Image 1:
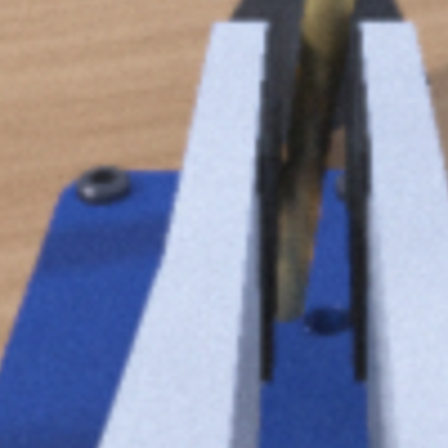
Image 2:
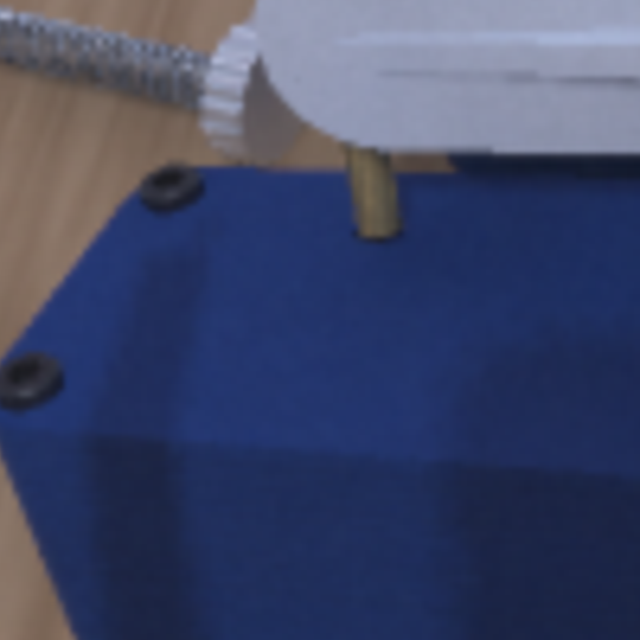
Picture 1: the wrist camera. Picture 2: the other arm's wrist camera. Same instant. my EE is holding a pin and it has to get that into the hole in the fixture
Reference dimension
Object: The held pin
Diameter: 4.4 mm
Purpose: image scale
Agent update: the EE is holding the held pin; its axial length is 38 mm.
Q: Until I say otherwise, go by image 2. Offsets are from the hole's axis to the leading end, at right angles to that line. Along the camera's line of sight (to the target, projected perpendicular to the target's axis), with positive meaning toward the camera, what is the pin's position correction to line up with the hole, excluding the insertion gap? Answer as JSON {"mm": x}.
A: {"mm": -5.3}
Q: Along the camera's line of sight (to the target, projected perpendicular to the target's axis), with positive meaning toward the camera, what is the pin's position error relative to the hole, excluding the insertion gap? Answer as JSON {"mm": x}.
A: {"mm": 5.3}
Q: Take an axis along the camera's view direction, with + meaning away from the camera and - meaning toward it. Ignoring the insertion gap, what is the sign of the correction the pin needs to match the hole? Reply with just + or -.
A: +
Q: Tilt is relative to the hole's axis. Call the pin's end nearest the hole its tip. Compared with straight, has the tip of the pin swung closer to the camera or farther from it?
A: closer
